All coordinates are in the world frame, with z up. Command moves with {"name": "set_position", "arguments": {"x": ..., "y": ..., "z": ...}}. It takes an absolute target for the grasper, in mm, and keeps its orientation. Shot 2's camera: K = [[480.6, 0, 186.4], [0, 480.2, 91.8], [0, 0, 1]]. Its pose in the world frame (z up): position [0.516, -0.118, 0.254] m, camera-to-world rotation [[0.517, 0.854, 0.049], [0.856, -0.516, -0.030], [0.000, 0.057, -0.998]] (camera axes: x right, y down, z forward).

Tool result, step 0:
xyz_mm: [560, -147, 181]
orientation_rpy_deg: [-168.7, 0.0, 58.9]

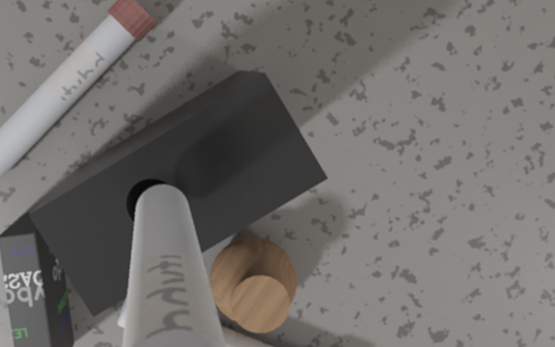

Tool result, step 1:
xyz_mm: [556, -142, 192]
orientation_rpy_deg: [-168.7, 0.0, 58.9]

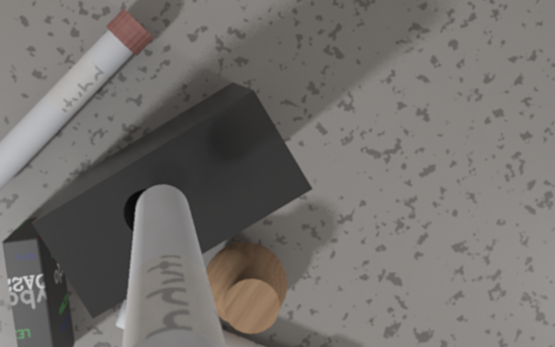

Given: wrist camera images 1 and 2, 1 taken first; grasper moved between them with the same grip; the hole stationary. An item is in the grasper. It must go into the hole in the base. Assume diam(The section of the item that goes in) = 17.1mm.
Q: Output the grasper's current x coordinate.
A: 556
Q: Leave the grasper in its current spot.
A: {"name": "set_position", "arguments": {"x": 556, "y": -142, "z": 192}}
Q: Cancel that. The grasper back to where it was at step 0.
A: {"name": "set_position", "arguments": {"x": 560, "y": -147, "z": 181}}
